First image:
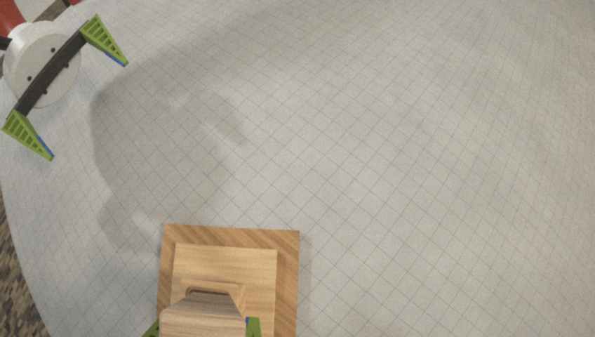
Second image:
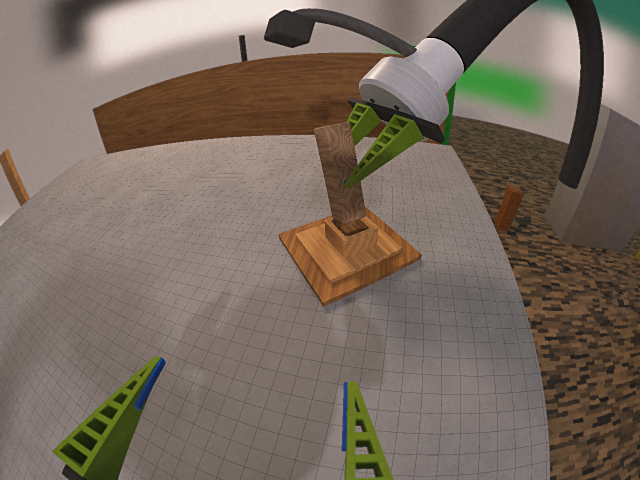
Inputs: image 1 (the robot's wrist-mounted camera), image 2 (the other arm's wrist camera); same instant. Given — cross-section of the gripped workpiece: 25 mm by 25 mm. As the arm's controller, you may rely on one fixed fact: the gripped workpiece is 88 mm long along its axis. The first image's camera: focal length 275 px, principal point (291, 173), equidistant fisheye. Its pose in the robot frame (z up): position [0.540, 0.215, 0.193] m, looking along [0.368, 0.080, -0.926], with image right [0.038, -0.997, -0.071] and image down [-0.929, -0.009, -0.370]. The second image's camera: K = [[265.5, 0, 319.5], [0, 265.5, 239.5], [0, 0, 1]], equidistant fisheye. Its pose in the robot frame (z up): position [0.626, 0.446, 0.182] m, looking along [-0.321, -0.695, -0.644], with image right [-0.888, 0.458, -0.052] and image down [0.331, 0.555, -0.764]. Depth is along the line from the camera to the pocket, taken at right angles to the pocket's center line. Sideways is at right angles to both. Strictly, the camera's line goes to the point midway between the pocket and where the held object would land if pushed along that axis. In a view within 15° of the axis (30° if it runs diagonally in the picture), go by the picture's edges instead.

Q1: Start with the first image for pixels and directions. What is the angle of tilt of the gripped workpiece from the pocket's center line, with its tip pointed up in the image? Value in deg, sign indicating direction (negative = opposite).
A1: 7
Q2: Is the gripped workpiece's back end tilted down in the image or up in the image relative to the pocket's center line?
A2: Down
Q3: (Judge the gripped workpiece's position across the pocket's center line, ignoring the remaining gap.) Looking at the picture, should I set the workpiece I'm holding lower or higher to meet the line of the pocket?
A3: higher
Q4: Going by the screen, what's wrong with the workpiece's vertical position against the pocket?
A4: It's low
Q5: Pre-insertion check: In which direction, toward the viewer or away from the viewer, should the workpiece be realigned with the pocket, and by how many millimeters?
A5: Away from the viewer, 4 mm
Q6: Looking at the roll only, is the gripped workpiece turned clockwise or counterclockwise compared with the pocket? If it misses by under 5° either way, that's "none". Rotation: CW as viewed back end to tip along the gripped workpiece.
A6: none
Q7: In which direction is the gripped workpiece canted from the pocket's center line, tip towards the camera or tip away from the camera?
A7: Away
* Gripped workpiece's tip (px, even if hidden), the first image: (210, 314)
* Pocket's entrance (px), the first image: (206, 311)
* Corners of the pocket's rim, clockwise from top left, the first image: (188, 288), (227, 293), (225, 334), (186, 328)
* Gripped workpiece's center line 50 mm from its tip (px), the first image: (206, 330)
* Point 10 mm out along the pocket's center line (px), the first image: (200, 313)
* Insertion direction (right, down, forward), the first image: [0.07, 0.37, 0.93]
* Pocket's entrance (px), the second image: (351, 223)
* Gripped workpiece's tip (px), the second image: (349, 217)
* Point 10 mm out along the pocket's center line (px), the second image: (351, 215)
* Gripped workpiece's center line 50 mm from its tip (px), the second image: (339, 166)
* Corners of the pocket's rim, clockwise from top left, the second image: (332, 220), (355, 213), (370, 226), (346, 235)
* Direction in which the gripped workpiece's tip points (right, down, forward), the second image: [0.21, 0.90, 0.39]
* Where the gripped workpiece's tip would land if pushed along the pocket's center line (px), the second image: (349, 221)
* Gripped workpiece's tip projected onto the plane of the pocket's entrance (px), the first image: (212, 313)
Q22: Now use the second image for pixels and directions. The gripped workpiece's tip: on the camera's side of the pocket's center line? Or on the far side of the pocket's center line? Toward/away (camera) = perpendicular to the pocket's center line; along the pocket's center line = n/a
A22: Far side
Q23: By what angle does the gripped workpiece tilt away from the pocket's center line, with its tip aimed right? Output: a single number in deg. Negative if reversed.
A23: 11
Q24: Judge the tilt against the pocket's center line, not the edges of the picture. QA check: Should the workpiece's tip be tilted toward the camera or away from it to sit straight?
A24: The tip should be tilted 15° away from the camera.
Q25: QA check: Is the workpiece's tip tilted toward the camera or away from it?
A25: The tip is tilted 15° toward the camera.
